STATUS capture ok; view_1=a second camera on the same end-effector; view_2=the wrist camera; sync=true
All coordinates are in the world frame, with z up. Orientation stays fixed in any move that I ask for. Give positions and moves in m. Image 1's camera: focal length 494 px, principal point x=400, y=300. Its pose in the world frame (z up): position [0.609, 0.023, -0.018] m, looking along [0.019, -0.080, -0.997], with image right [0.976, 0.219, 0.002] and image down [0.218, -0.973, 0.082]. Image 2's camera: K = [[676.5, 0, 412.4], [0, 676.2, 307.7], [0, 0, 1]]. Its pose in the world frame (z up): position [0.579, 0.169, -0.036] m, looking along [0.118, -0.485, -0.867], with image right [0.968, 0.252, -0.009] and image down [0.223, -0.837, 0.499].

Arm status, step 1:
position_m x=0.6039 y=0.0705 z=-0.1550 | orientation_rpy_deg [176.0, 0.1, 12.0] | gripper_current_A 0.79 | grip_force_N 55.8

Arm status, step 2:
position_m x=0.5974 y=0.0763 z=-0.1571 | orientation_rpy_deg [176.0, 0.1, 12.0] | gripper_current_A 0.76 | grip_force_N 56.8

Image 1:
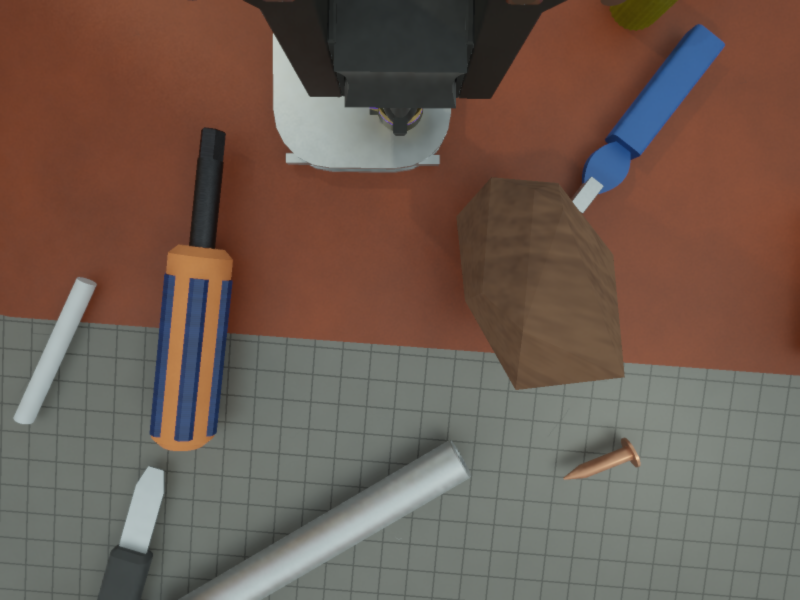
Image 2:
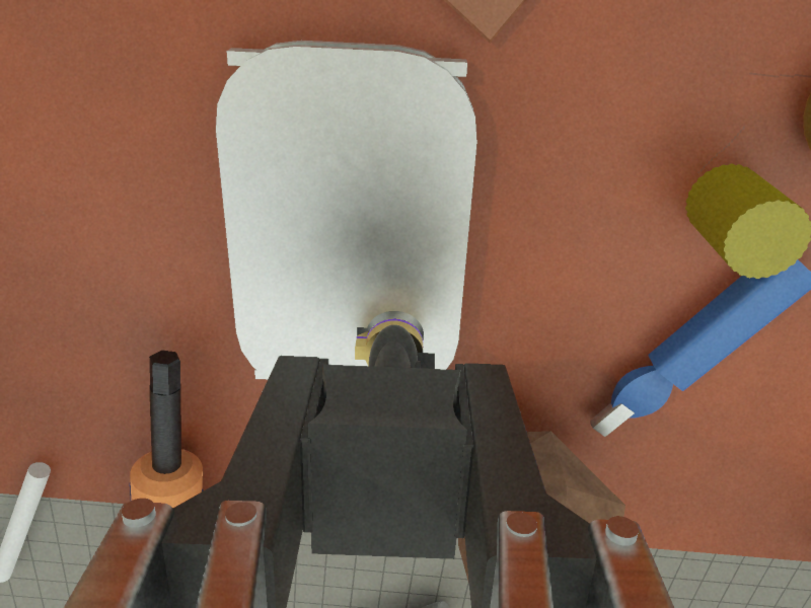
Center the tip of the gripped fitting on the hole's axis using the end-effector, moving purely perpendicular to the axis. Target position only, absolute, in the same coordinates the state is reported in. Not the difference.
x=0.5973 y=0.0763 z=-0.1571
